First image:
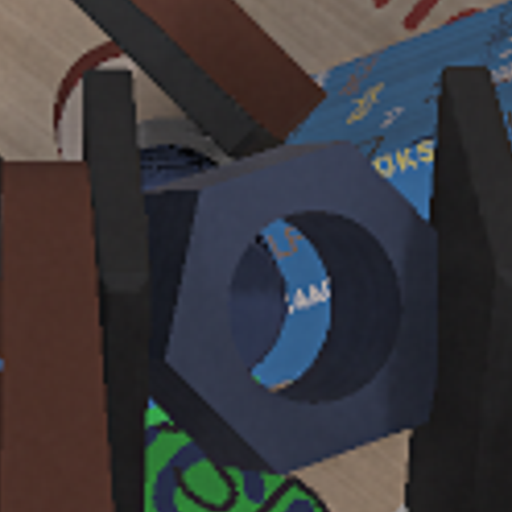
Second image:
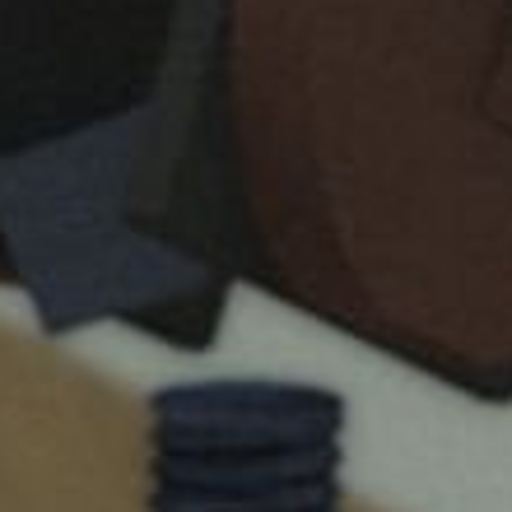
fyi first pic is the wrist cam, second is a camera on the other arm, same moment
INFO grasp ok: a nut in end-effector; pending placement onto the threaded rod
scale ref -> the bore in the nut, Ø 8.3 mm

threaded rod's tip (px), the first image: (204, 306)
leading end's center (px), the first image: (248, 304)
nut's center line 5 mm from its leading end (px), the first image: (297, 306)
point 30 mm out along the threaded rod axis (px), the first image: (264, 462)
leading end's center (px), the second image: (201, 277)
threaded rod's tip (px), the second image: (247, 395)
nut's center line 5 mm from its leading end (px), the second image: (155, 153)
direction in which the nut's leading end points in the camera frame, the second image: [0.36, 0.92, 0.13]
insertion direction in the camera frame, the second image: [0.00, 0.96, 0.28]
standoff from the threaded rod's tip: 4.4 mm
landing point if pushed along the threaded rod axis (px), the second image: (198, 392)
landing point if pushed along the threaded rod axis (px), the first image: (240, 286)
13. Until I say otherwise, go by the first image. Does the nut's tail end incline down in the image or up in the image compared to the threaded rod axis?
up
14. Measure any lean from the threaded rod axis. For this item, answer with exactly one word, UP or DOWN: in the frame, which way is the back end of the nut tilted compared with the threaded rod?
UP
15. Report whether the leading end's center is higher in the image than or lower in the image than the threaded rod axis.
higher
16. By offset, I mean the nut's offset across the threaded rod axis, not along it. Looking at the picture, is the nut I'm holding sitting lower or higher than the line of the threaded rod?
higher
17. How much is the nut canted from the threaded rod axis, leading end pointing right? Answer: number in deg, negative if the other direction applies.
-20
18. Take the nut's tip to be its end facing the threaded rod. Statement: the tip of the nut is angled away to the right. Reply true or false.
false
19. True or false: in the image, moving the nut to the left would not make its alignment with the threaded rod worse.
True
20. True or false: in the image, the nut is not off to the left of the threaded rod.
True
